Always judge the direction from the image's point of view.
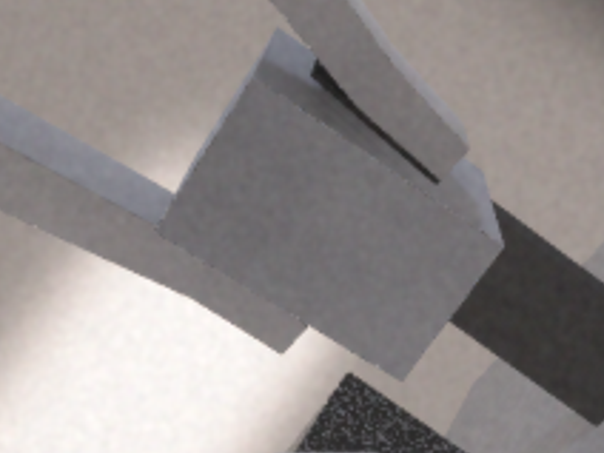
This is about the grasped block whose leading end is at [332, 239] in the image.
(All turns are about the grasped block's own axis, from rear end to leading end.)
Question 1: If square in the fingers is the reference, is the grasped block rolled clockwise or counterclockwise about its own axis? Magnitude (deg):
counterclockwise, 7°
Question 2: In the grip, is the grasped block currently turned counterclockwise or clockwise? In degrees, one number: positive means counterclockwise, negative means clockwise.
+7
